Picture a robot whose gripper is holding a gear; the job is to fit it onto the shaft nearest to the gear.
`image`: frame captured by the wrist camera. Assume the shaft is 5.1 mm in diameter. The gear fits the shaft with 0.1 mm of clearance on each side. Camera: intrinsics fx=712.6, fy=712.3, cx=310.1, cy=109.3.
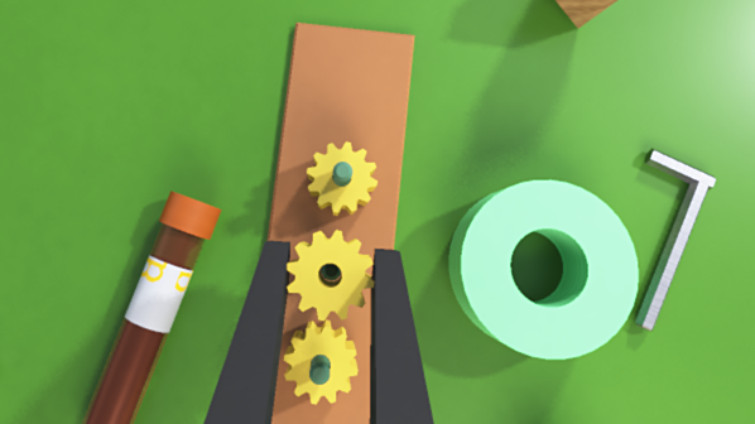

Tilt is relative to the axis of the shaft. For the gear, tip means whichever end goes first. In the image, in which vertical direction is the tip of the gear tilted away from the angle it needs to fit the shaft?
Up
